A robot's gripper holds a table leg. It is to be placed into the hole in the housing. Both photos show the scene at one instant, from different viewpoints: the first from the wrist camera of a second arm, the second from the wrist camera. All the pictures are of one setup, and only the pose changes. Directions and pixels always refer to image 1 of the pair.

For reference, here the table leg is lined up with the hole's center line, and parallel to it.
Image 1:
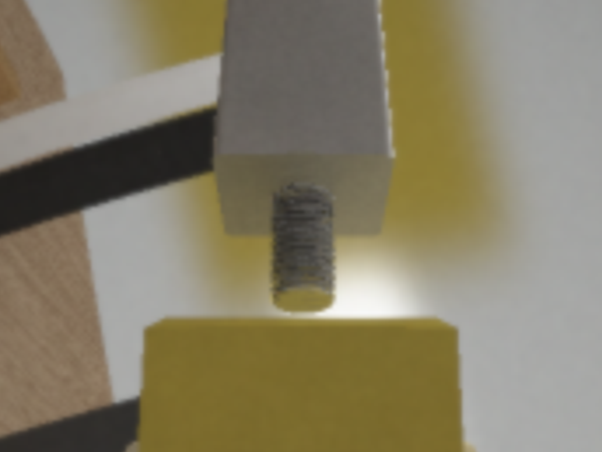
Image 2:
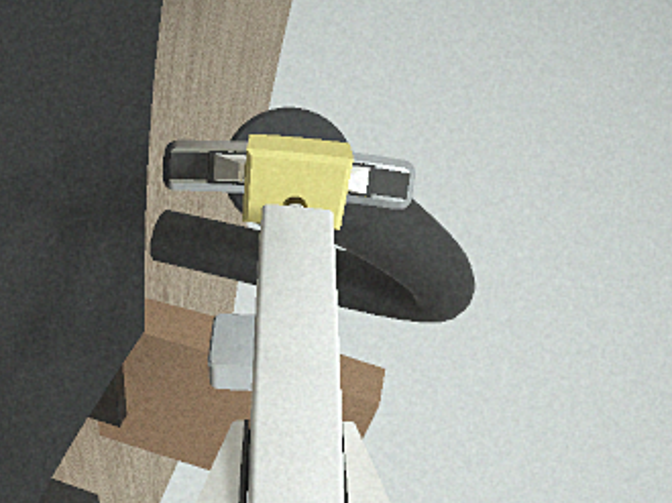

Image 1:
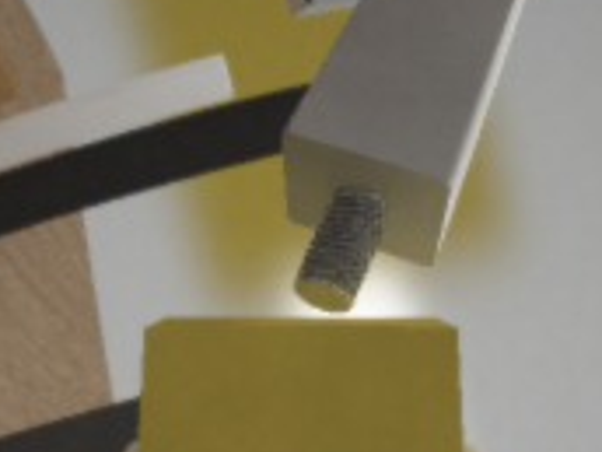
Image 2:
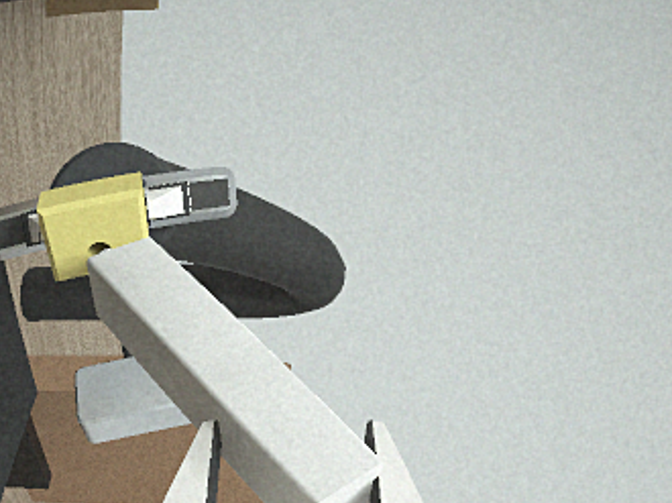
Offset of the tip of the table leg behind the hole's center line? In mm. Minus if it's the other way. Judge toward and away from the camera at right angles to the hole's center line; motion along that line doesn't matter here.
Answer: +0.2

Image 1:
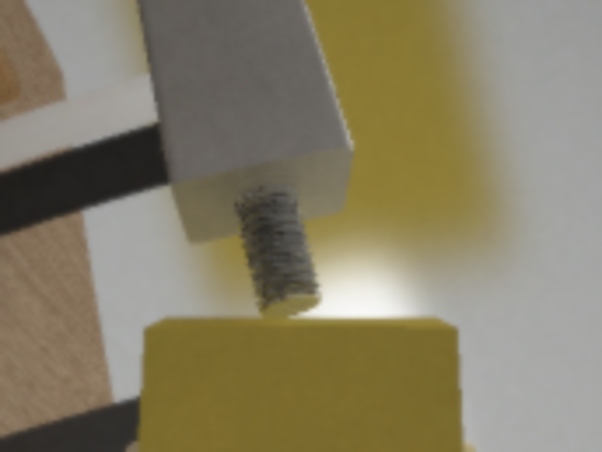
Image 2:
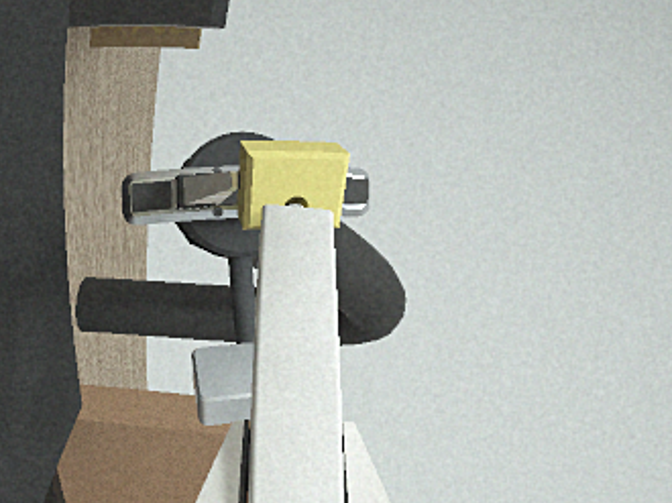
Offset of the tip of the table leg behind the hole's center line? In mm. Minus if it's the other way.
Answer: -0.7

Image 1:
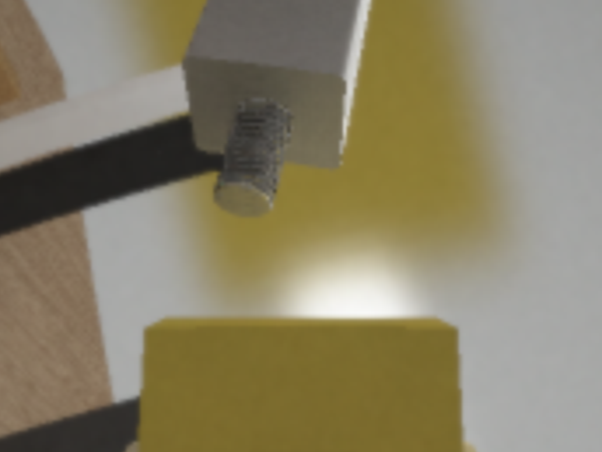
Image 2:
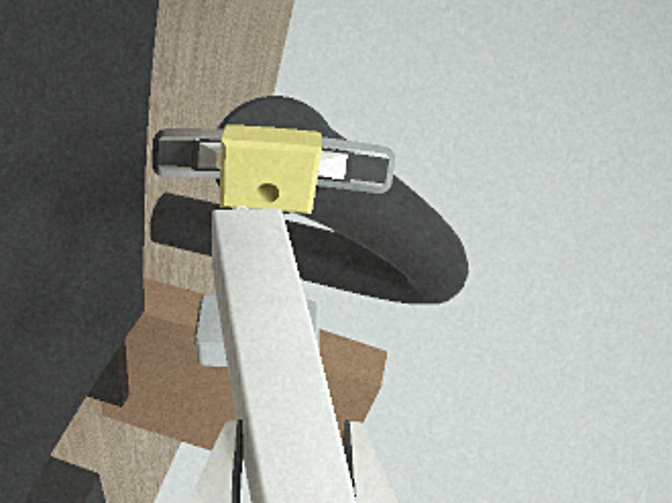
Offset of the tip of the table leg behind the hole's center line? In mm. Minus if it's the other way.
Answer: +1.3

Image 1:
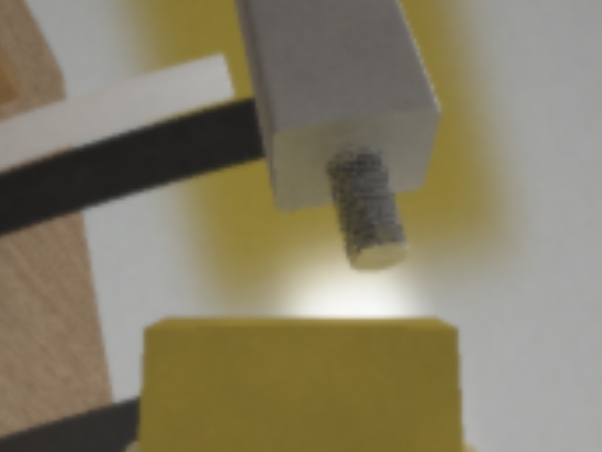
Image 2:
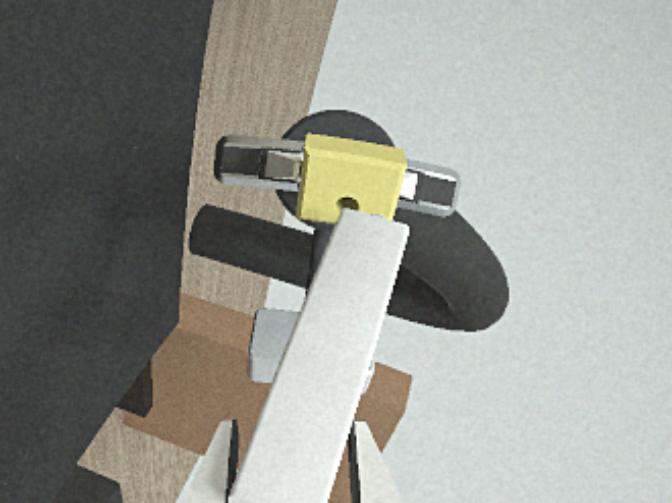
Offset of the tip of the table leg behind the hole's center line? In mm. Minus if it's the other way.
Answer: +2.4

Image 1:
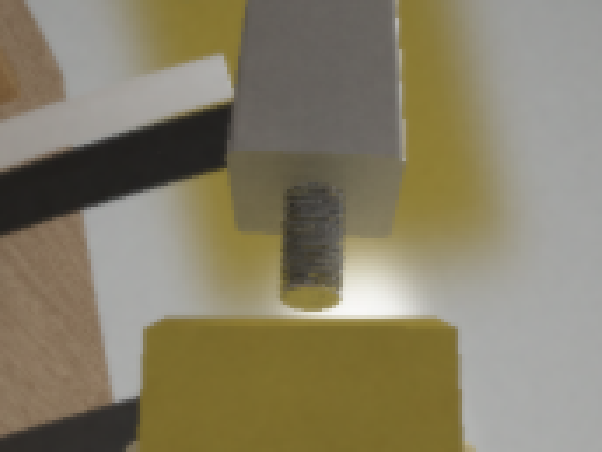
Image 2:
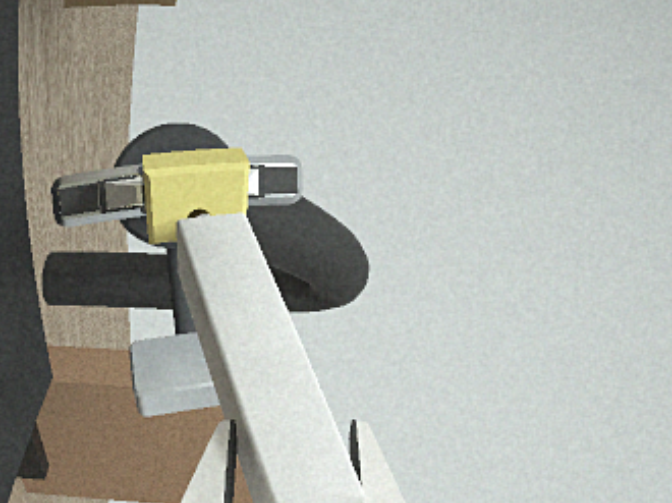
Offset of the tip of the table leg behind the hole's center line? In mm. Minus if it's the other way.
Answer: +1.0
